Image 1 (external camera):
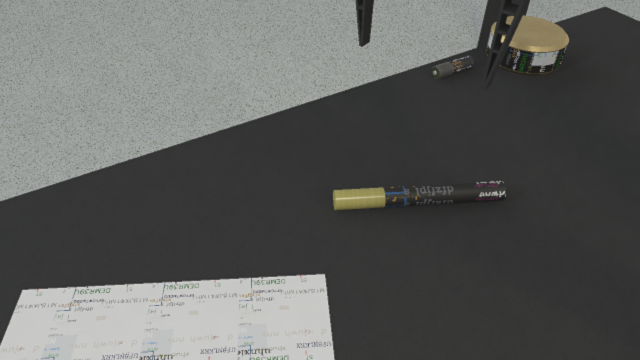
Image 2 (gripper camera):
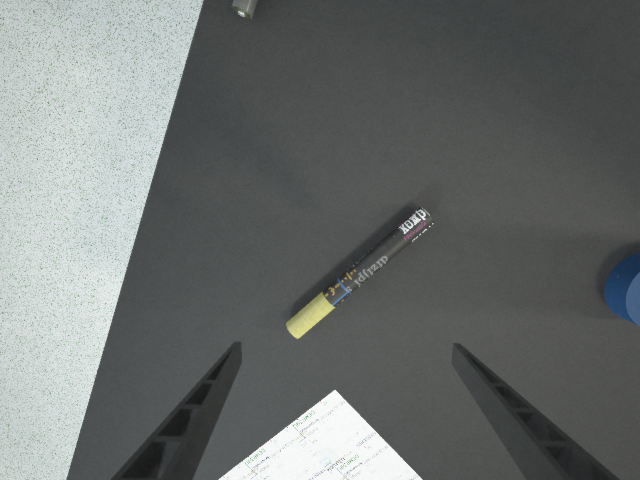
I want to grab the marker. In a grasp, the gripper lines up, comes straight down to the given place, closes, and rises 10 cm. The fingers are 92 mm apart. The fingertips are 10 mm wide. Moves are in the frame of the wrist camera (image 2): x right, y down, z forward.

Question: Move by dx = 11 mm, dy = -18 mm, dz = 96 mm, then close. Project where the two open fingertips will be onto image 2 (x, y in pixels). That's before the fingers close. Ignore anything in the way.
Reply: (287, 281) and (412, 282)

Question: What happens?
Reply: The fingers miss it, and close on air.

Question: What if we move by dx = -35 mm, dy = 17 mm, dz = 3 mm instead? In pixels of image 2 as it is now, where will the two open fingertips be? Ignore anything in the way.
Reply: (164, 386) and (370, 388)

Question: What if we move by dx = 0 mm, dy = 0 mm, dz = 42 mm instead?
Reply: (259, 326) and (421, 328)
